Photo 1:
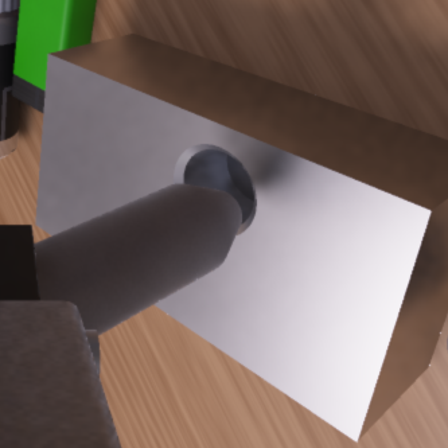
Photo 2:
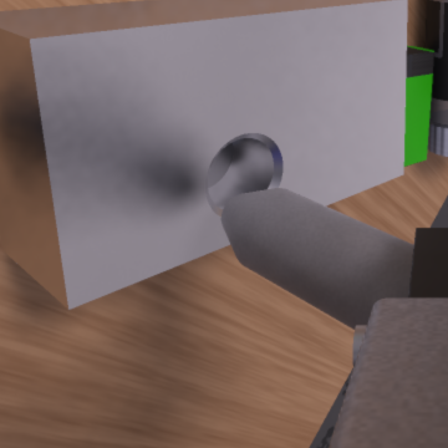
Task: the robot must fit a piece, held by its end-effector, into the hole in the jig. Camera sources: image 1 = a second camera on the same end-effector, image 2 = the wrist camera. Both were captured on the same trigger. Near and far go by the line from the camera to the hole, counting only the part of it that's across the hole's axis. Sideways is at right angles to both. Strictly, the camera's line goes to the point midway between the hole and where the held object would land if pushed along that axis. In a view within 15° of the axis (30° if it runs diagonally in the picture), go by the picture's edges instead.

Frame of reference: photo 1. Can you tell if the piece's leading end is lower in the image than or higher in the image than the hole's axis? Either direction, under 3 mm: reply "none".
Lower

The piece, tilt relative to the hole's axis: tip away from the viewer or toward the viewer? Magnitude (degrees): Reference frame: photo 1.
0°

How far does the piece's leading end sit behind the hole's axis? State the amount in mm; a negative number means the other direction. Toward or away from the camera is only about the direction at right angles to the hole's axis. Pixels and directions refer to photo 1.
-9

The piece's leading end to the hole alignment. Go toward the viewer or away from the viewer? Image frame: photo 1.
Away

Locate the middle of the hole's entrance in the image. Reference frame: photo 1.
[212, 190]

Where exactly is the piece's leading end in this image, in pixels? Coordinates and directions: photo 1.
[222, 211]

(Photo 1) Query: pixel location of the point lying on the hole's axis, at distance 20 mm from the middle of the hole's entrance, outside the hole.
[160, 216]

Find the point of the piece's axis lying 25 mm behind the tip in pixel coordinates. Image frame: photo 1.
[148, 248]

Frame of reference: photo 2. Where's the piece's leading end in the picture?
[239, 213]

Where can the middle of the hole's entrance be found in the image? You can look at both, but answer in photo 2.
[246, 176]

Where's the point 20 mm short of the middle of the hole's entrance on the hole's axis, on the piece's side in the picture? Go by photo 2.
[295, 199]

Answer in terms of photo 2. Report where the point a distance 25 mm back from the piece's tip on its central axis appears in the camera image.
[308, 248]

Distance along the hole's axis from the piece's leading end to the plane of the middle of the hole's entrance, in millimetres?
11 mm

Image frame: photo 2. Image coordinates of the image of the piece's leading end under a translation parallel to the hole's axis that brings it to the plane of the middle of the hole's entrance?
[212, 199]

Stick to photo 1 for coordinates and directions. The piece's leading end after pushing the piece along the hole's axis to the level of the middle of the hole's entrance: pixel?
[251, 196]
